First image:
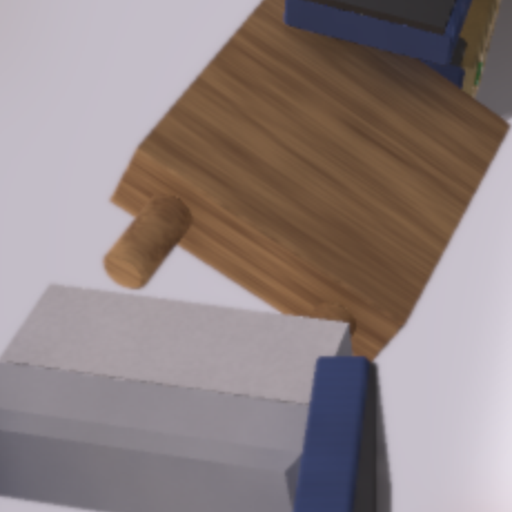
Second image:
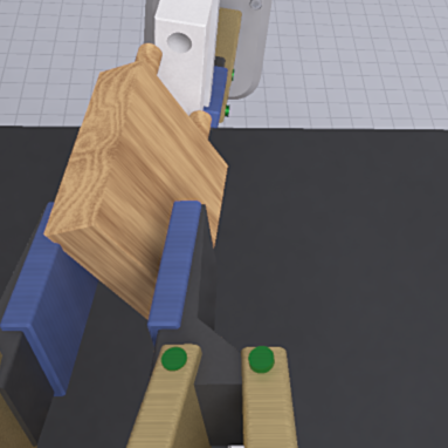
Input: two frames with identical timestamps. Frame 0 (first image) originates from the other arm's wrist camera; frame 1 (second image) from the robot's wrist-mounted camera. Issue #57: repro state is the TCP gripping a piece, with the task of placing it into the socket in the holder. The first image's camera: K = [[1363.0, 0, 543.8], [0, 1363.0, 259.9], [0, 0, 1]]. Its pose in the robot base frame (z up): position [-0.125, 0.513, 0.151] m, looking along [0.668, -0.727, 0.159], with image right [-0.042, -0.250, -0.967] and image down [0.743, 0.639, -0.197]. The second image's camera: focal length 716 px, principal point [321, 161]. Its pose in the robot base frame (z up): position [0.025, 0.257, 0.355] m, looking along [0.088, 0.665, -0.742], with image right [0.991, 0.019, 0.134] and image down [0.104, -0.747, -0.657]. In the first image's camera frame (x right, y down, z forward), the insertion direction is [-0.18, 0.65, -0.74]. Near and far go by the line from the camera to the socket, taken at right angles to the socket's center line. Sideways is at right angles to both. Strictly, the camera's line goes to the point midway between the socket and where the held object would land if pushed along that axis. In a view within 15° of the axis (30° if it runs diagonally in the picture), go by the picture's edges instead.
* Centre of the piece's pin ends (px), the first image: [211, 330]
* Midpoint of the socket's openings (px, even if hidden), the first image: [206, 337]
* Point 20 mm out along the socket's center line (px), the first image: [259, 238]
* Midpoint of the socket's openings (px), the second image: [177, 81]
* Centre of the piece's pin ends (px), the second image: [176, 85]
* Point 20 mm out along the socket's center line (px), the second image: [165, 130]
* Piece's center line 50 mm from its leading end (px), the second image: [139, 239]
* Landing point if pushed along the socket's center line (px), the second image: [177, 81]
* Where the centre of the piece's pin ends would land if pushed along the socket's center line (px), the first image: [206, 338]
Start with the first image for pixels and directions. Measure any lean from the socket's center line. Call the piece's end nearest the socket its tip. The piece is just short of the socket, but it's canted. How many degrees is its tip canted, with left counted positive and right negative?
+5°
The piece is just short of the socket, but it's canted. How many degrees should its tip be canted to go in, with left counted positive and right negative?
-5°
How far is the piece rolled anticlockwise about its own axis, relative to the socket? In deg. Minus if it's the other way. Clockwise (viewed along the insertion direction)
32
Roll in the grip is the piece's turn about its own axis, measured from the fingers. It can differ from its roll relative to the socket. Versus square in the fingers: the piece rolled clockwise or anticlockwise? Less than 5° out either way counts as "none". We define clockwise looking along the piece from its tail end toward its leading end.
Anticlockwise
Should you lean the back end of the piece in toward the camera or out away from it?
away
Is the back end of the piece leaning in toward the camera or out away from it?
toward
